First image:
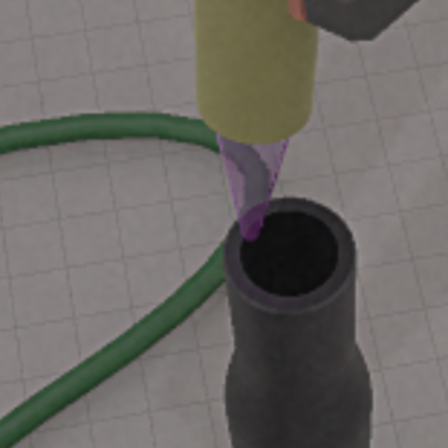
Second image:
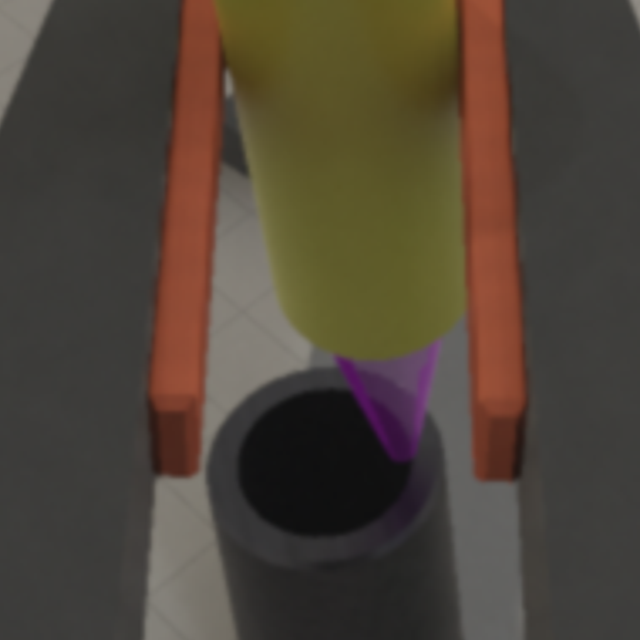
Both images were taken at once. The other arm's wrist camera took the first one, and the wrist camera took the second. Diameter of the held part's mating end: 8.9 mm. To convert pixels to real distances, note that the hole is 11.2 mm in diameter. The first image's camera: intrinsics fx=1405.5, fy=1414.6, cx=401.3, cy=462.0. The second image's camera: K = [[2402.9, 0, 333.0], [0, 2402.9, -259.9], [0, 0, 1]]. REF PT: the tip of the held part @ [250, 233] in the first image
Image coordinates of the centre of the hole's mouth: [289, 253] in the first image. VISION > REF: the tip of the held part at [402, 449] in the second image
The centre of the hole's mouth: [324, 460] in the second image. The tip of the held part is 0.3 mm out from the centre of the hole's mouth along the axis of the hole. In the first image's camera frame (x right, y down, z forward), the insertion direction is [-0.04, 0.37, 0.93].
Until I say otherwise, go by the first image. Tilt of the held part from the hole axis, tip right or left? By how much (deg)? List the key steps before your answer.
Tip at [250, 233]
30 mm back along its center line: [257, 34]
If it were straight, that would be at [231, 64]
The difference has a component of 28.3 px right
At about 10.69 px/mm, that's 28.3 / 10.69 = 2.6 mm
Its upper end leans asin(2.6 / 30) = 5° that way, so its tip points left
Final answer: Left, 5°
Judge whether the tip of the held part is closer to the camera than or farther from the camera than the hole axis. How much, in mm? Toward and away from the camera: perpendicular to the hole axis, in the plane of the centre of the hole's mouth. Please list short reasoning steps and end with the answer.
The first image: tip at [250, 233], hole at [289, 253]
The second image: tip at [402, 449], hole at [324, 460]
Let g be the gap along the axis, d the offset away from the first image's camera, and s the offset to the right in the first image
s ≈ -4.2 mm
In the first image it looks 2.4 mm out along the axis: 0.51 g + 0.86 d + 0.02 s = 2.4
In the second image it looks -0.1 mm out along the axis: 0.59 g - 0.71 d - 0.39 s = -0.1
Solving: g = 0.3 mm, d = 2.7 mm
Final answer: Farther, 2.7 mm
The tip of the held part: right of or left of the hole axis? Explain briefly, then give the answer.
Tip at [250, 233], hole at [289, 253]
Gap along the axis ≈ 0.3 mm
Pushed straight in, it lands at [250, 235]
Its miss has a component of 37.4 px left
Scale that way ≈ 8.88 px/mm
Offset = 37.4 / 8.88 = 4.2 mm
Final answer: Left
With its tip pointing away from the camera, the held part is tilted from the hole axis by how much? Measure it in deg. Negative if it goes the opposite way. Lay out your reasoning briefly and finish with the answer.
Tip at [250, 233]
30 mm back along its center line: [257, 34]
If it were straight, that would be at [231, 64]
The difference has a component of 30.1 px farther from the camera
At about 8.77 px/mm, that's 30.1 / 8.77 = 3.4 mm
Its upper end leans asin(3.4 / 30) = 7° that way, so its tip points closer to the camera
Final answer: -7
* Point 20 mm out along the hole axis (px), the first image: [282, 149]
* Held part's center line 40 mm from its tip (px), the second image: [346, 73]
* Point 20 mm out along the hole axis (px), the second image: [292, 252]
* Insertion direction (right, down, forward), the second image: [0.09, 0.79, 0.61]
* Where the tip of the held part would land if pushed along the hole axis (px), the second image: [402, 451]
